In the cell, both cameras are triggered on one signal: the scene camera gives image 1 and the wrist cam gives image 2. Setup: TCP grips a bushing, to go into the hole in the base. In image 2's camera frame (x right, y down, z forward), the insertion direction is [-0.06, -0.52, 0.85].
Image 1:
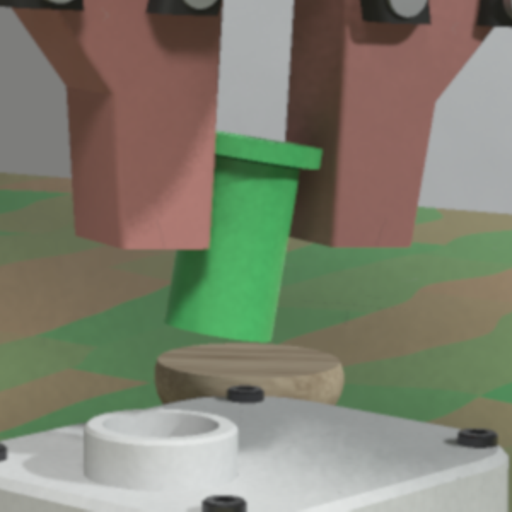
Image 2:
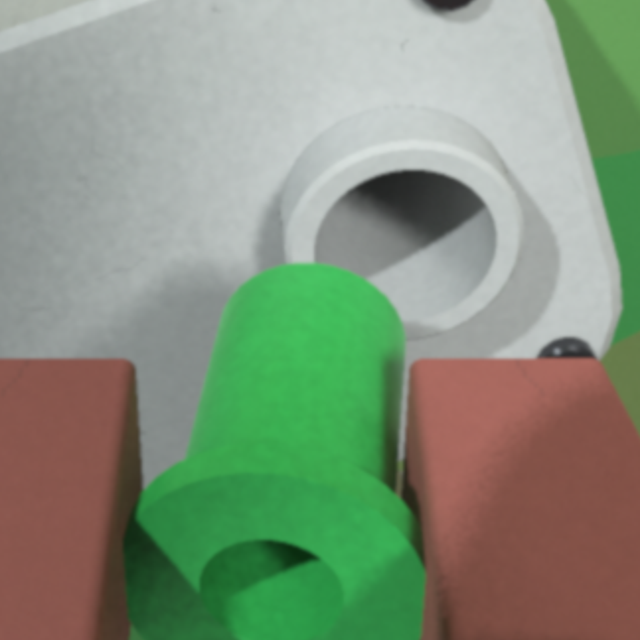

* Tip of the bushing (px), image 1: (217,331)
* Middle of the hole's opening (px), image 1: (160,424)
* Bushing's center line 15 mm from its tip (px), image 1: (241,184)
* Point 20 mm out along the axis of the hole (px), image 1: (162,226)
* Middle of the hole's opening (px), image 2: (405,248)
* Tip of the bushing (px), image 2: (311,340)
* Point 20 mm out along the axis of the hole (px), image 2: (457,458)
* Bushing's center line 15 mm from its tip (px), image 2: (282,520)
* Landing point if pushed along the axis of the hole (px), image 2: (300,257)
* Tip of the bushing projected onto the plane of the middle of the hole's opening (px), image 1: (216,417)
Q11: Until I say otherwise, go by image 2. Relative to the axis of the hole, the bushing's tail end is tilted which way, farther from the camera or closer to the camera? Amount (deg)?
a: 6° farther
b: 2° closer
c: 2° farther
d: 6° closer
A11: b
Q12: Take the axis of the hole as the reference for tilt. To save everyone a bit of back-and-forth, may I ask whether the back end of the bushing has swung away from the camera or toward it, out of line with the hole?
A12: Toward
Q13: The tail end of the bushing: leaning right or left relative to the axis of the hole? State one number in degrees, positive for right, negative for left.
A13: -10
